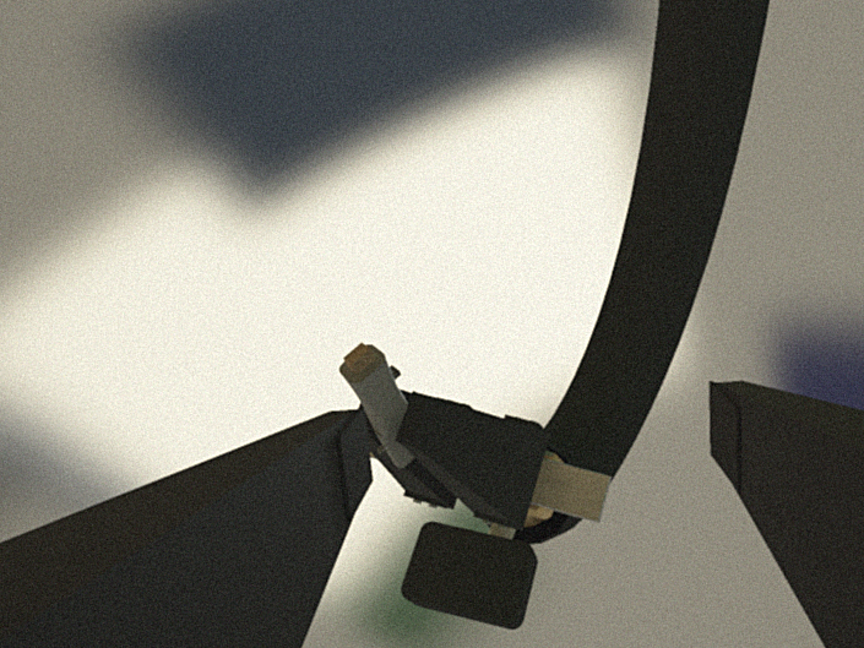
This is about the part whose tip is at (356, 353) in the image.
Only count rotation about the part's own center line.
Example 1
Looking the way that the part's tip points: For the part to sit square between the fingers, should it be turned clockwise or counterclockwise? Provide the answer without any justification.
Clockwise
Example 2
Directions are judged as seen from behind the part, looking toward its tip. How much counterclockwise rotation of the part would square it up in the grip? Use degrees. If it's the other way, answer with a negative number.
-22.2
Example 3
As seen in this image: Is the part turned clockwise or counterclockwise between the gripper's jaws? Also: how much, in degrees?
Clockwise, 22.2°
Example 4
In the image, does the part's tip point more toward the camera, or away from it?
Toward
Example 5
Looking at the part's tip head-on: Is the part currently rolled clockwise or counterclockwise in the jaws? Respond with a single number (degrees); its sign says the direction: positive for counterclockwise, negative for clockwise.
-22.2
